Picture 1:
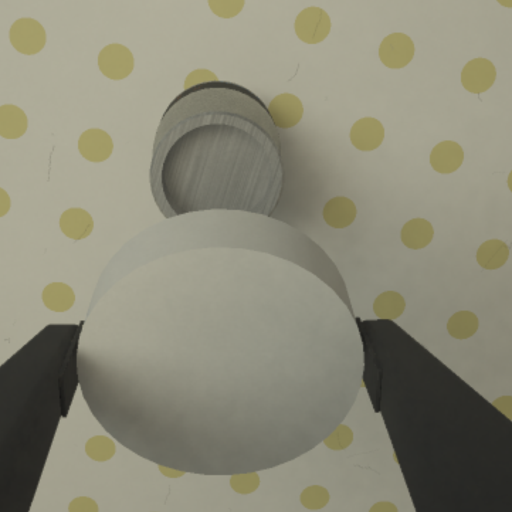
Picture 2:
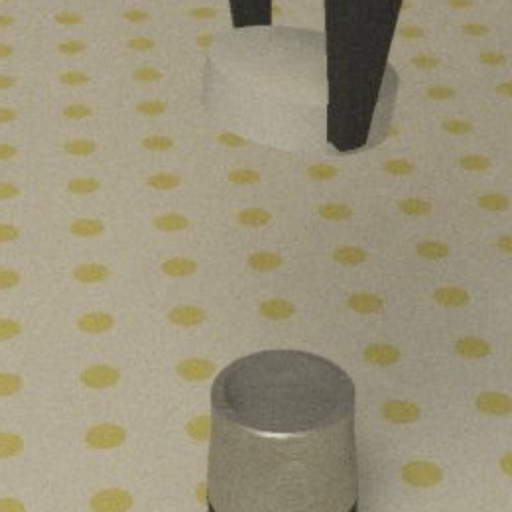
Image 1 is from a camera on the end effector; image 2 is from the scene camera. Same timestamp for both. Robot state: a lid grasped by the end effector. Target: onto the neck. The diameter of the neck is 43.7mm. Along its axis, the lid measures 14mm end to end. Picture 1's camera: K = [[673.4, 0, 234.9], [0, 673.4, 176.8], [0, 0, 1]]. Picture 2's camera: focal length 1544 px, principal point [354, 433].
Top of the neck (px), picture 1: [217, 178]
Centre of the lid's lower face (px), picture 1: [221, 323]
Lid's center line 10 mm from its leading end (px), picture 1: [220, 357]
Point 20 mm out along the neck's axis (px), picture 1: [217, 197]
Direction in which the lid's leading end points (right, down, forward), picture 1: [-0.01, -0.42, 0.91]
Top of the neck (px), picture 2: [283, 389]
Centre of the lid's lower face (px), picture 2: [296, 112]
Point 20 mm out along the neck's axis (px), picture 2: [283, 335]
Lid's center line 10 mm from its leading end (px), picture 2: [302, 77]
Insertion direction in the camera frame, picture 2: [-0.03, 0.78, 0.63]
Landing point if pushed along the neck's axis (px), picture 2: [293, 385]
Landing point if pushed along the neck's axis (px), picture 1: [219, 189]

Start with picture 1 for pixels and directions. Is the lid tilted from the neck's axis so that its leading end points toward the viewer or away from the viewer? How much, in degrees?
Toward, 9 degrees

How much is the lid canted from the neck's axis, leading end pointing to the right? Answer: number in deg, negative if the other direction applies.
1

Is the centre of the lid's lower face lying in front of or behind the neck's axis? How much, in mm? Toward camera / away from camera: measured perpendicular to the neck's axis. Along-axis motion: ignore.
Behind, 3.6 mm

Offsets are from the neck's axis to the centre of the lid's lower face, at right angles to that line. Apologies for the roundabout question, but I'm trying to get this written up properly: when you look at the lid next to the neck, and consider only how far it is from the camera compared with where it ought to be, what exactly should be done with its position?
Move it closer to the camera
